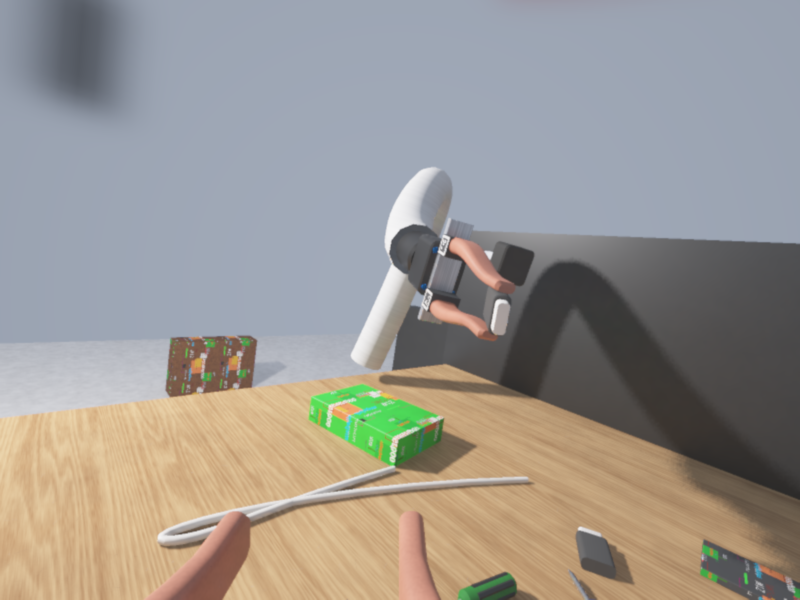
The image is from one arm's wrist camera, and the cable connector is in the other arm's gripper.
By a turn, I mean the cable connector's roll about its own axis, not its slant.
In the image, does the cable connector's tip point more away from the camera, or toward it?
toward

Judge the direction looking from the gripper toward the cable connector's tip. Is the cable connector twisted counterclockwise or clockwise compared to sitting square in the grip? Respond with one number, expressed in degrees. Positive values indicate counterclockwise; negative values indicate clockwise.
-9
